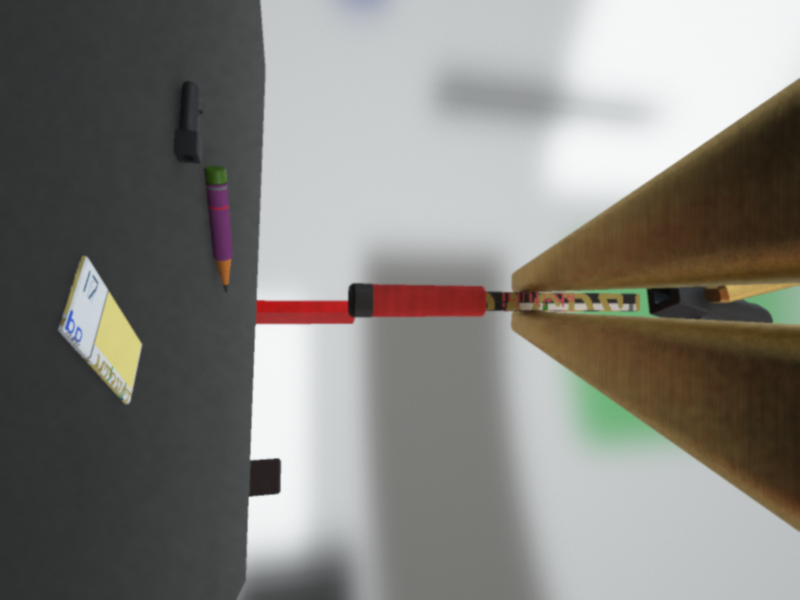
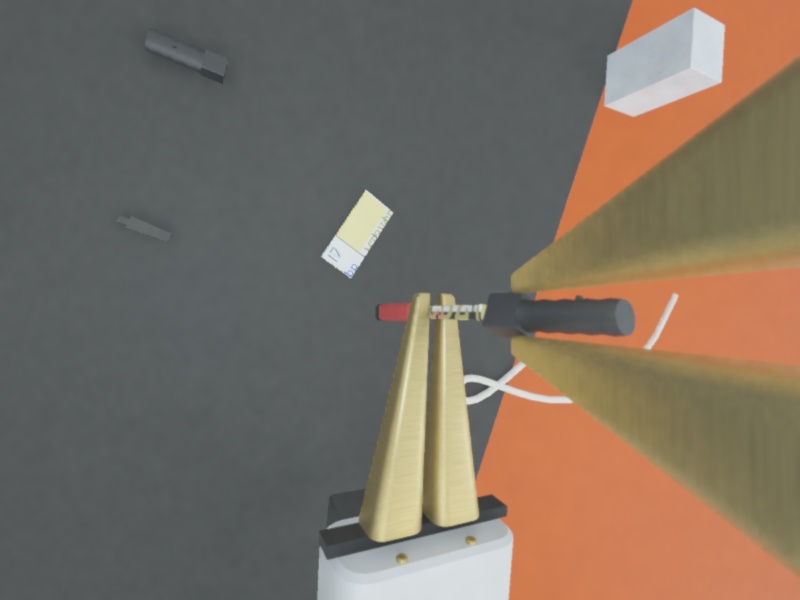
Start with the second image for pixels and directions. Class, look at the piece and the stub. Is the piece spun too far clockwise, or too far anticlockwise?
clockwise
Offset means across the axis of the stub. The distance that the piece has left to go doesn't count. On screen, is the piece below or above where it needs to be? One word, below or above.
below
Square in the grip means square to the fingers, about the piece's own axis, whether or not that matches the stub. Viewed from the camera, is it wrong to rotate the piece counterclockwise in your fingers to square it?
No
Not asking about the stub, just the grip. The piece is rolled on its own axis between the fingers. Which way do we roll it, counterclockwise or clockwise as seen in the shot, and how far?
Counterclockwise, 22°
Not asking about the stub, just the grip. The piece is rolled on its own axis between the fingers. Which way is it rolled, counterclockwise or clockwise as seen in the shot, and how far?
Clockwise, 22°
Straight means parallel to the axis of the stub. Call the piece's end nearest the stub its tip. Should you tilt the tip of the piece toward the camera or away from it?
away
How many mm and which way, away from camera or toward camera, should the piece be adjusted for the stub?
3.4 mm away from the camera.
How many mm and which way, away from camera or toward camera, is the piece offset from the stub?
3.4 mm toward the camera.
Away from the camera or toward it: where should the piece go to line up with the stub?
Away from it
